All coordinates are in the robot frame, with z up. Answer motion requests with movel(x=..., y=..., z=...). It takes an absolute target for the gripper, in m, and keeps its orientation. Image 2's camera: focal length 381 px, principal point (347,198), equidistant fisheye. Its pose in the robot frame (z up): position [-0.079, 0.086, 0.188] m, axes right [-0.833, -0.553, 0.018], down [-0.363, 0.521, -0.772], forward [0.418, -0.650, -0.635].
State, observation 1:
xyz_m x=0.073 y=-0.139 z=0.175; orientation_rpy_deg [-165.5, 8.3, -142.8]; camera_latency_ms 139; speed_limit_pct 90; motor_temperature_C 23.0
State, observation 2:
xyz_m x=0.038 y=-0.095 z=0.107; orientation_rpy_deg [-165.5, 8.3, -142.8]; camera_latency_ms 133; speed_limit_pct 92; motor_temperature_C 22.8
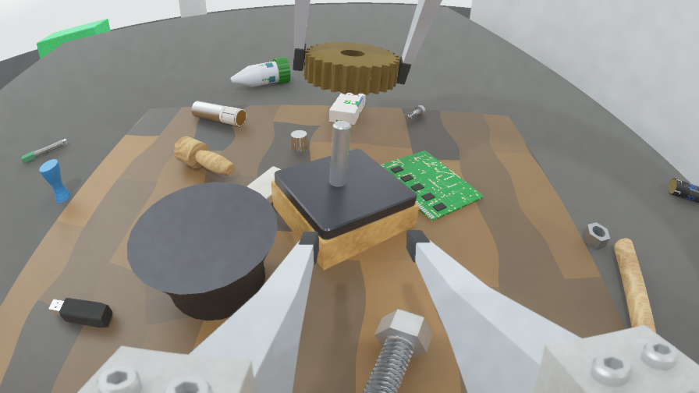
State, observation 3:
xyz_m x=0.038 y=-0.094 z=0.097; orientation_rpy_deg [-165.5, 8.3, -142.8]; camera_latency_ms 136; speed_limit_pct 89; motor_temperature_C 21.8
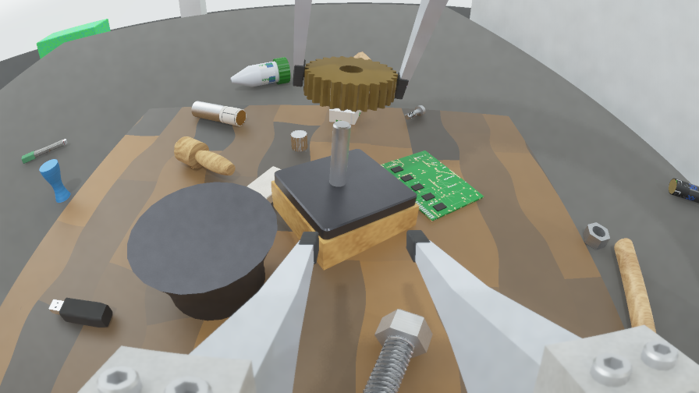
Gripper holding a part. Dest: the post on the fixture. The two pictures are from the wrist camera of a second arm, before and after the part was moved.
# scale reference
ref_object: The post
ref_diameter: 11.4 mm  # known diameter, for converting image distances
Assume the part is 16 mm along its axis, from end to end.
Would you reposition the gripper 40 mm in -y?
movel(x=0.038, y=-0.134, z=0.097)
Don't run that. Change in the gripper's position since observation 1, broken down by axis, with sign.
x=-0.035 y=0.045 z=-0.078
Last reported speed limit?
89%
